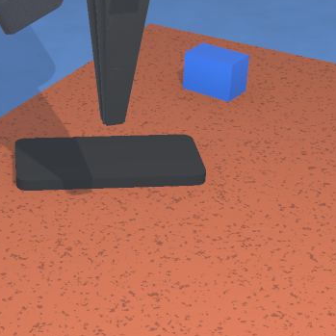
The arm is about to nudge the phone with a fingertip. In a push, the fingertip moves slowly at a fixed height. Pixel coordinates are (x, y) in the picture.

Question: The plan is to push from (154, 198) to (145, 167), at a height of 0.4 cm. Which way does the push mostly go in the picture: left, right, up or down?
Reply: up

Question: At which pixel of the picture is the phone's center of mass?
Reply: (108, 161)

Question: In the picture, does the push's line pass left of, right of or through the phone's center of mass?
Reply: Right of it

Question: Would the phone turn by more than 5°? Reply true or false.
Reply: true
